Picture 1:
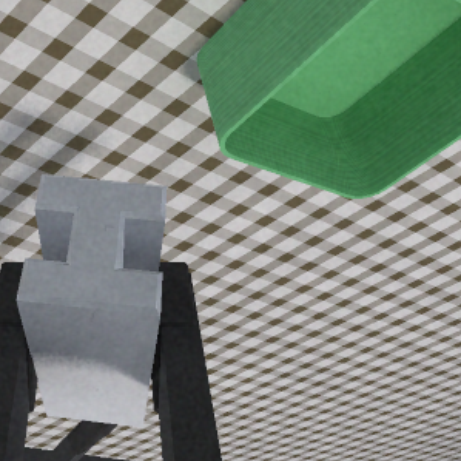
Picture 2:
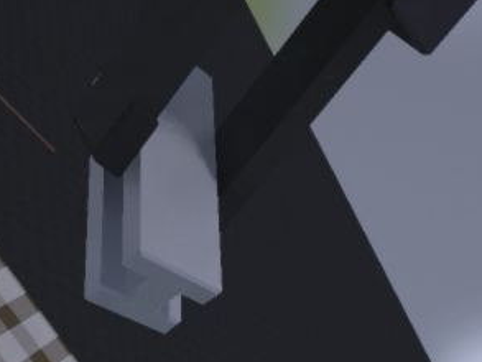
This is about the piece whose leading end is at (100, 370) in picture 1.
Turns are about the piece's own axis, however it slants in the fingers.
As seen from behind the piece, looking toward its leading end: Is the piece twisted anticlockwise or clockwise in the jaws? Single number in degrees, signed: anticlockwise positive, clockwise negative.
-6.1

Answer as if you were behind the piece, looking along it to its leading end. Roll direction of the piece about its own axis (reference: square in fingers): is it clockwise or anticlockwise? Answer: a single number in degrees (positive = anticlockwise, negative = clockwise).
-6.1
